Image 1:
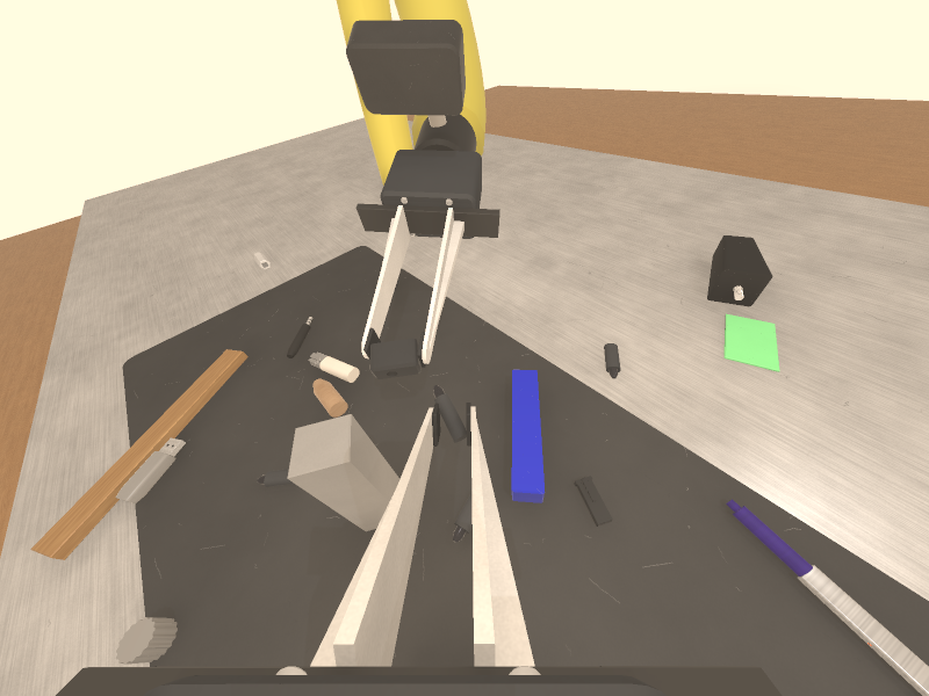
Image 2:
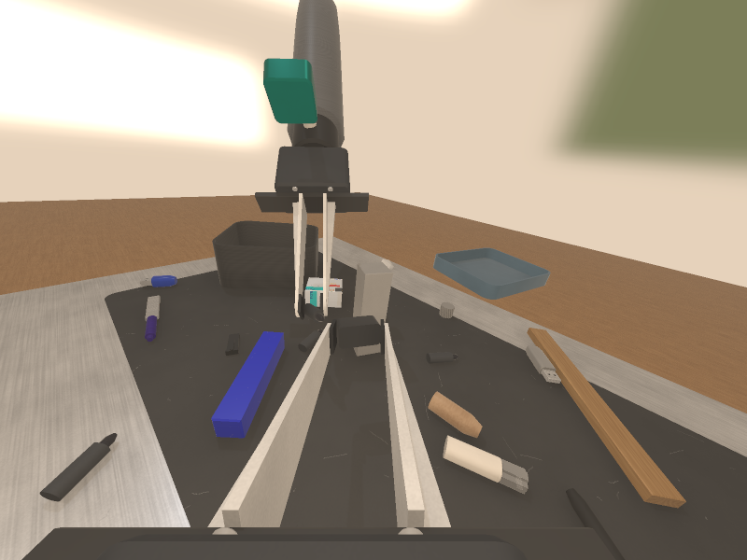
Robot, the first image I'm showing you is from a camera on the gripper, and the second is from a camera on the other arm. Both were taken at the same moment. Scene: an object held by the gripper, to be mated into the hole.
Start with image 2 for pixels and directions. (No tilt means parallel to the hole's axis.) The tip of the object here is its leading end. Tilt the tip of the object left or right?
Left
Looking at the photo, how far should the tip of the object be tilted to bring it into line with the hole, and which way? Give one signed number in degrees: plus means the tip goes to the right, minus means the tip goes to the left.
-19°
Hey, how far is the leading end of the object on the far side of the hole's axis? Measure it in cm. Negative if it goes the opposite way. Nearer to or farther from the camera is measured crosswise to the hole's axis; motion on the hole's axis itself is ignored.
-0.89
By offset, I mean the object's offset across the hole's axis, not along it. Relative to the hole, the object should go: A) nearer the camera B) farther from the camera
B
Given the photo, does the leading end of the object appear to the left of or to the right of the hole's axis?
left
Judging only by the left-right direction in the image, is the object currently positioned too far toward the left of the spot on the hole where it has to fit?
Yes
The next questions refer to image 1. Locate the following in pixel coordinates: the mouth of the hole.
[392, 373]
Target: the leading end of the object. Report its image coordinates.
[435, 386]
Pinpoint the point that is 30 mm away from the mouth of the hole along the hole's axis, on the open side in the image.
[393, 423]
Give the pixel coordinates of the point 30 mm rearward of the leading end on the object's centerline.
[459, 434]
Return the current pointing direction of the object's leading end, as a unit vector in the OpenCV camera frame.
[-0.45, -0.80, 0.40]
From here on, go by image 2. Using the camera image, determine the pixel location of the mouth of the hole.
[358, 326]
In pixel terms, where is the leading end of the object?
[322, 319]
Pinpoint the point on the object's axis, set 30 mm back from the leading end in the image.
[308, 309]
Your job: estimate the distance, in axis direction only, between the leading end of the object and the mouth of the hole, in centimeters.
1.27 cm
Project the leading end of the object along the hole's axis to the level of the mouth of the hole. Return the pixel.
[323, 326]
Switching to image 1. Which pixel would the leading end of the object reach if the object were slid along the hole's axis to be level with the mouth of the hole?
[433, 366]
